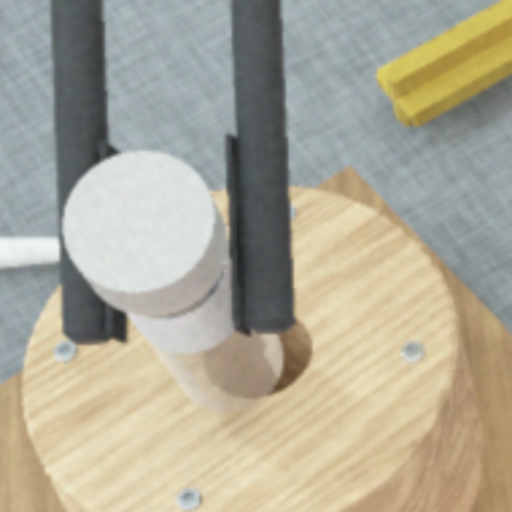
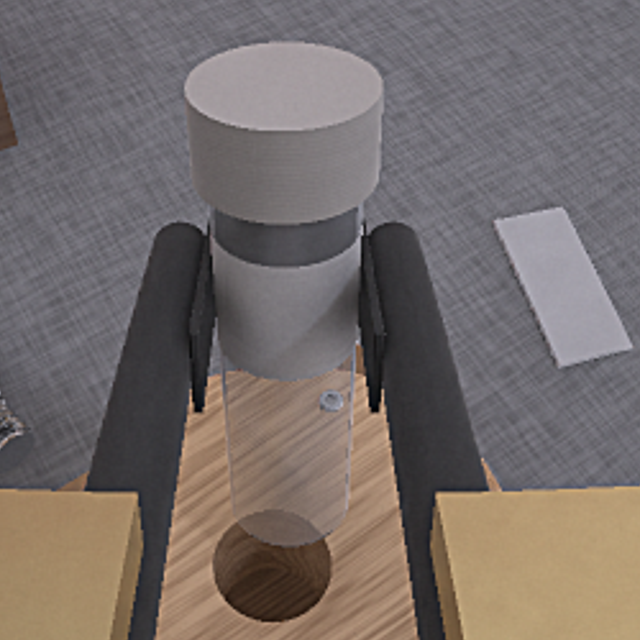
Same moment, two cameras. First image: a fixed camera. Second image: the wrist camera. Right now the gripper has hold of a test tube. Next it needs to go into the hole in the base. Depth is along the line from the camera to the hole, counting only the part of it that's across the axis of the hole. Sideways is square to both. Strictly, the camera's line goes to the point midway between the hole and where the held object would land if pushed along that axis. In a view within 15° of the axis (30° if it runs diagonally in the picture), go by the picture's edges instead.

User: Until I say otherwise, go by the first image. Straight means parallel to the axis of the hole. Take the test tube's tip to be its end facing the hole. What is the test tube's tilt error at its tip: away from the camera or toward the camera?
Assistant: The tip is off by 17° away from the camera.

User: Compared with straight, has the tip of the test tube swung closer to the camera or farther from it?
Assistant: farther

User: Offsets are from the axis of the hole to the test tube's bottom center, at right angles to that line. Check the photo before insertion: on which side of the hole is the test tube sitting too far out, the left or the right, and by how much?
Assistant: The left, 5 mm

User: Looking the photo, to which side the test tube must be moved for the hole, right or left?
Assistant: Right

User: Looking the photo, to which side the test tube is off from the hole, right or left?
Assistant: Left

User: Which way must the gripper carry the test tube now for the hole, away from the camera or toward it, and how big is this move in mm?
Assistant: Away from the camera, 6 mm.

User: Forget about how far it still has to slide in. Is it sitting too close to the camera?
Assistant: Yes

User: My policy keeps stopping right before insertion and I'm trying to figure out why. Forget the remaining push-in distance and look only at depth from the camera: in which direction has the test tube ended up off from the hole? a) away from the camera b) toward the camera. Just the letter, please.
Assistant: b
